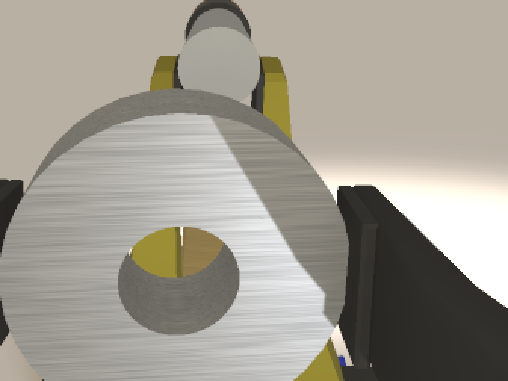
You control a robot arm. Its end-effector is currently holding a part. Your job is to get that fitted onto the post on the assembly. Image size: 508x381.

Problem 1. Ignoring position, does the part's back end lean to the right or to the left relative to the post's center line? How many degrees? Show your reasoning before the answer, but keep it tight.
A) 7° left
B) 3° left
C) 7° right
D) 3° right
Leading end at (174, 231)
10 mm back along its center line: (177, 264)
If it were straight, that would be at (169, 263)
The difference has a component of 7.8 px to the right
At about 6.55 px/mm, that's 7.8 / 6.55 = 1.2 mm
Its back end leans asin(1.2 / 10) = 7° that way, so its leading end points to the left
So: C
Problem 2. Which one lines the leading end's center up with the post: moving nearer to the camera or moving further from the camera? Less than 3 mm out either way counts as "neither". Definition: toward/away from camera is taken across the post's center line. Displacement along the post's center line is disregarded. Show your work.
Leading end at (174, 231), post at (219, 68)
Gap along the axis ≈ 26.3 mm
Pushed straight on, it lands at (184, 174)
Its miss has a component of 109.6 px further from the camera
Scale that way ≈ 4.49 px/mm
Offset = 109.6 / 4.49 = 24.4 mm
So: nearer
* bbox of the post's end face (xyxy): [178, 27, 260, 107]
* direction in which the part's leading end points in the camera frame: [-0.08, -0.23, 0.97]
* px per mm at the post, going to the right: 4.8
